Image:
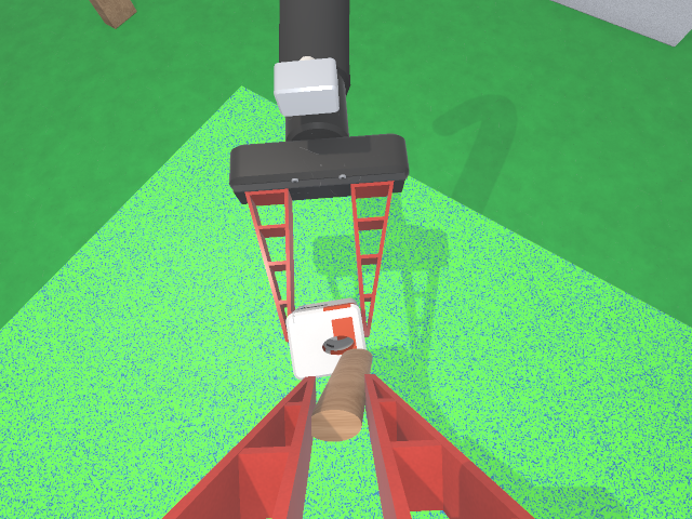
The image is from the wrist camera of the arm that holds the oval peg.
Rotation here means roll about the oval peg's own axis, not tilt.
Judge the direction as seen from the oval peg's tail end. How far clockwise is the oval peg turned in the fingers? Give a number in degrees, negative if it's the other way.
-4
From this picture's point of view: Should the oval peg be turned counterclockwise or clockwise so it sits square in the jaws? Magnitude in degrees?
clockwise, 4°
